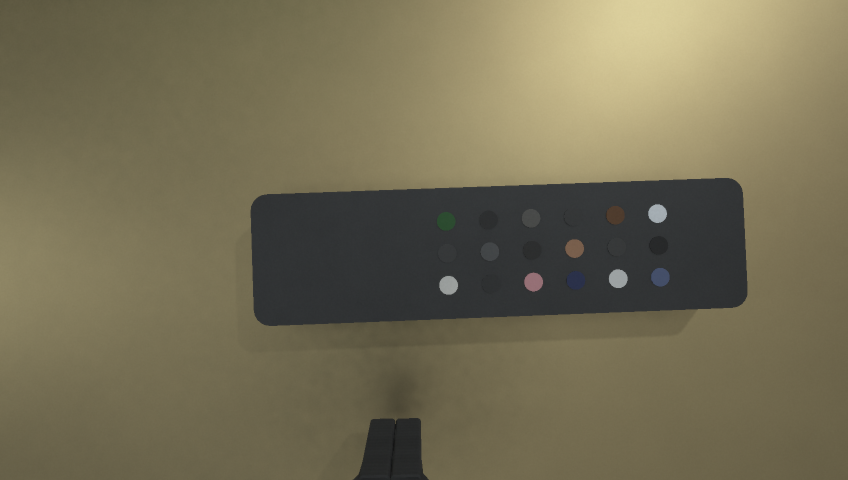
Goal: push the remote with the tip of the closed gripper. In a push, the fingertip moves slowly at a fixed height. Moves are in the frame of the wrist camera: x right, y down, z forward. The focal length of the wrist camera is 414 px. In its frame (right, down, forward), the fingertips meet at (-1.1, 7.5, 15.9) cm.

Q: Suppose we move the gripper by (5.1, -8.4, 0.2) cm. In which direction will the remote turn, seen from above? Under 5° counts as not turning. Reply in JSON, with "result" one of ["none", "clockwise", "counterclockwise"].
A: {"result": "none"}

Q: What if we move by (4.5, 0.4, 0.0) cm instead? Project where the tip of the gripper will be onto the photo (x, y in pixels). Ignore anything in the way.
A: (512, 444)

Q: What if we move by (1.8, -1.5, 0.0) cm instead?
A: (441, 394)

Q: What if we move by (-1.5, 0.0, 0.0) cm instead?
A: (357, 433)
